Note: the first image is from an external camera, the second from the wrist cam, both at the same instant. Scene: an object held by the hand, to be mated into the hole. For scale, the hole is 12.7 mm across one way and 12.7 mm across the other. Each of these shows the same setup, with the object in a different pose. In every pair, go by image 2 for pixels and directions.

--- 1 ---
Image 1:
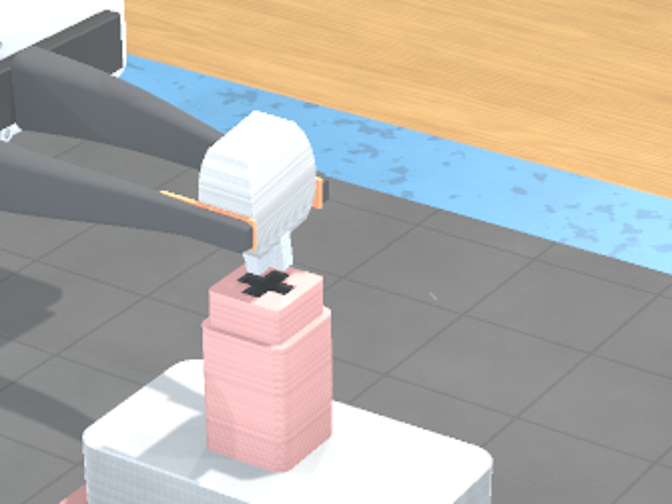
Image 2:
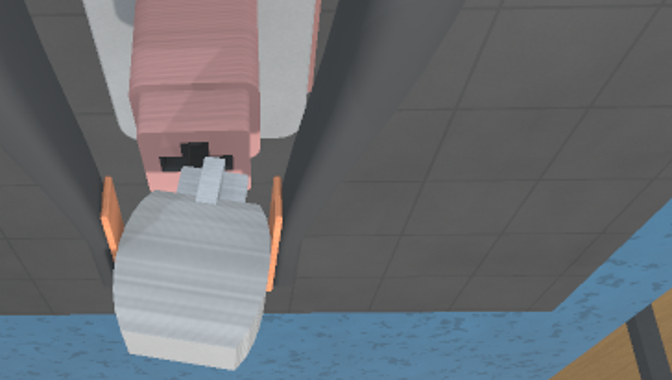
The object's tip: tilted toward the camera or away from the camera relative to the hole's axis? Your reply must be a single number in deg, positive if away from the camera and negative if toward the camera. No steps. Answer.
-1

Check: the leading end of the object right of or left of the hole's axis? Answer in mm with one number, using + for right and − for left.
4

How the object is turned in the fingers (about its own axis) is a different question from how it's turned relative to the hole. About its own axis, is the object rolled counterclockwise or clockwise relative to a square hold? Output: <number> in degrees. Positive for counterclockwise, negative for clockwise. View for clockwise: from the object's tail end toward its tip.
0

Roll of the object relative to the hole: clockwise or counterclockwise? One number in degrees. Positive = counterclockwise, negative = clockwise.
-3

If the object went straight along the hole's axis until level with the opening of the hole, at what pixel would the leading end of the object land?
[215, 157]

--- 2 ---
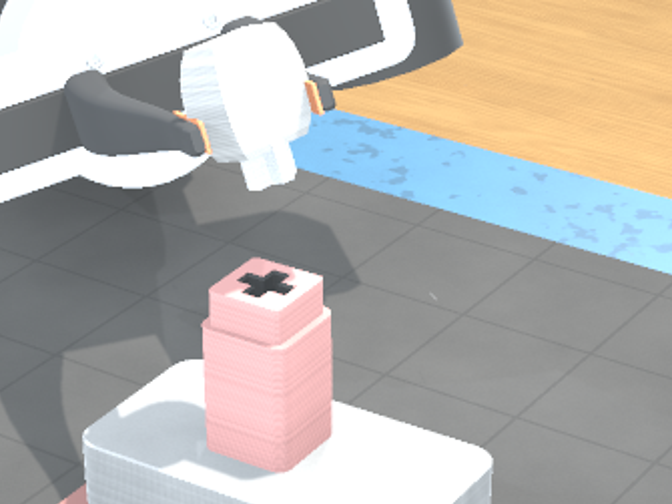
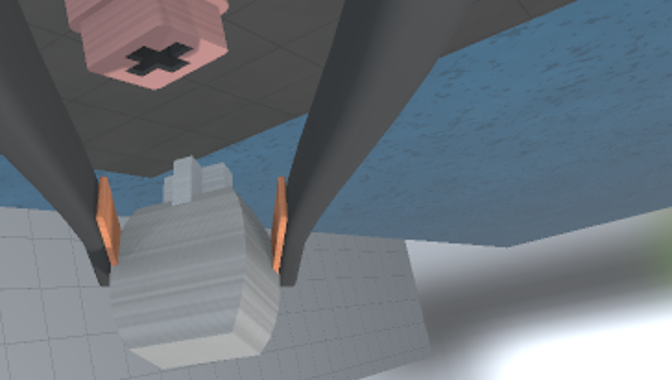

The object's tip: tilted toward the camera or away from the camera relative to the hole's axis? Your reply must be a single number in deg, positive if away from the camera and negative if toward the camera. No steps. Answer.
18

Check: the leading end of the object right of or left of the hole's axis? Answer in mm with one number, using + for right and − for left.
3

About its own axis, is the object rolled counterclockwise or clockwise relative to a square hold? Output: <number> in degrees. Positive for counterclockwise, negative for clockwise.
25

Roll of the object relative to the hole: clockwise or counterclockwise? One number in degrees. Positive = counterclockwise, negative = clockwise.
-15

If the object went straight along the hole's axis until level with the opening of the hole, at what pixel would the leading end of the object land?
[173, 51]

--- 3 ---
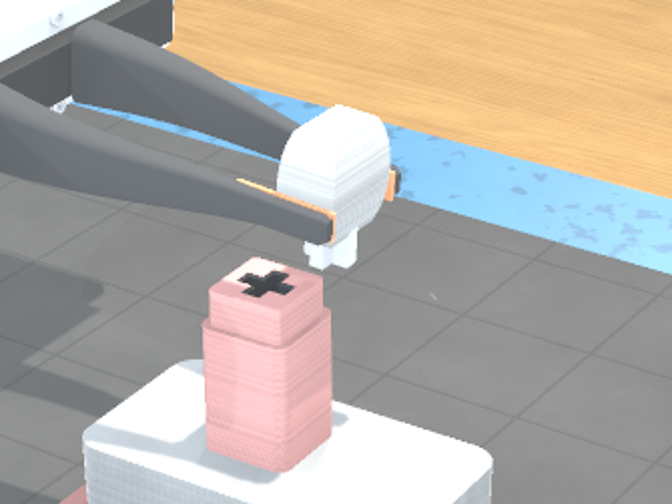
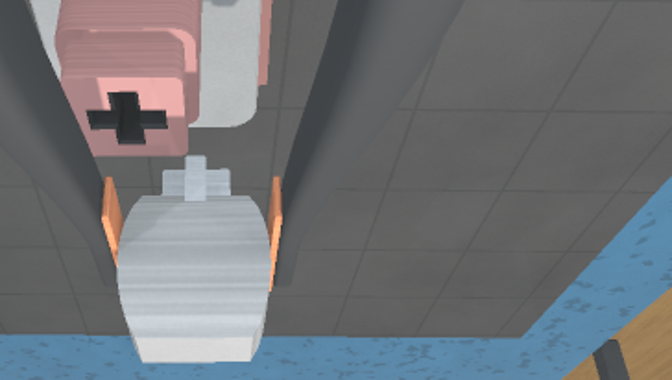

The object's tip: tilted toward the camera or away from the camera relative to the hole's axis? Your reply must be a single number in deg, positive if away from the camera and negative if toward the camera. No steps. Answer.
-3

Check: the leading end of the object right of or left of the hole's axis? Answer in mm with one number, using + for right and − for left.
13

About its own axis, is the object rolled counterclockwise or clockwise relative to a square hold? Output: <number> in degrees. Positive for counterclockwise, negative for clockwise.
0

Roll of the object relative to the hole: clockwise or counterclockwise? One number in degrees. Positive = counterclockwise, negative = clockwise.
-1

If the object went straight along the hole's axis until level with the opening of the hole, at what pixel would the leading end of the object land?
[197, 156]

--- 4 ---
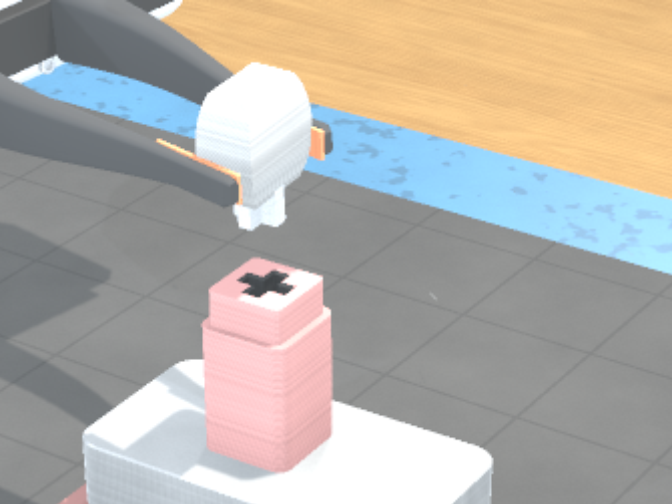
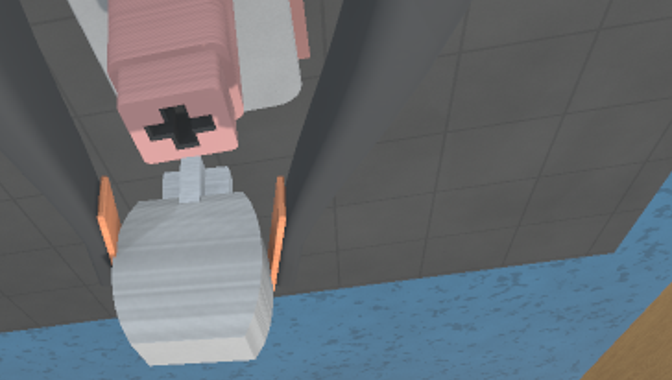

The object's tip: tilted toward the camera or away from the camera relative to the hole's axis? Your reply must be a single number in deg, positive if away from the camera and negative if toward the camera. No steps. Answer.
-1

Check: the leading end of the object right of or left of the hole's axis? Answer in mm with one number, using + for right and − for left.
3

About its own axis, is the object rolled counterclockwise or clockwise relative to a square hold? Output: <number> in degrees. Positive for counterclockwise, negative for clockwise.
10

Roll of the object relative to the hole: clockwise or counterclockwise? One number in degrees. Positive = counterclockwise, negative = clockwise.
-1

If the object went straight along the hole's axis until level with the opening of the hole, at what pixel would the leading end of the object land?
[194, 112]

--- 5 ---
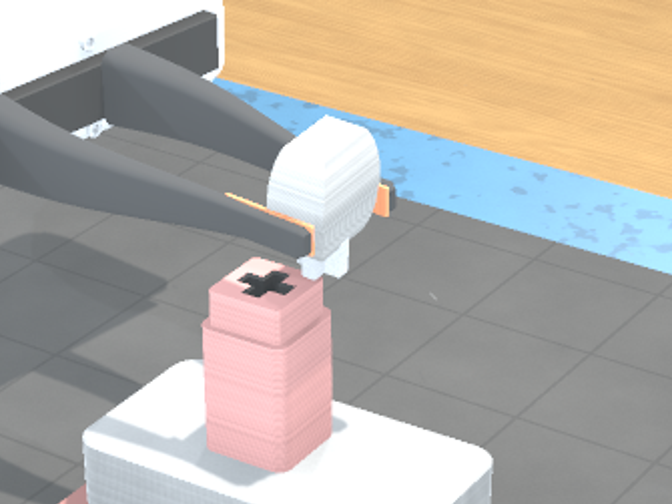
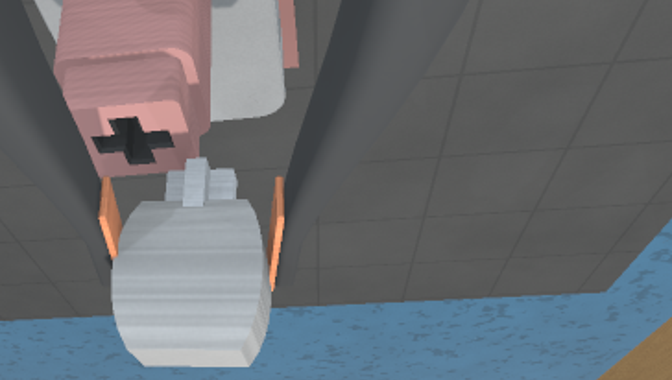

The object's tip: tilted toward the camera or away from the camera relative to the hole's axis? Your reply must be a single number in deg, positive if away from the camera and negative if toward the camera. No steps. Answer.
-5

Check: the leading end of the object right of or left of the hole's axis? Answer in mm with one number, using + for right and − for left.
13

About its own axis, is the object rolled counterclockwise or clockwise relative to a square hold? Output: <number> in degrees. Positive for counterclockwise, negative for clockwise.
9

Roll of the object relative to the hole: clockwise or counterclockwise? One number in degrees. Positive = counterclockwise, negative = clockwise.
0

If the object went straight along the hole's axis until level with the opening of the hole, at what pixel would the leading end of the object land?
[202, 165]
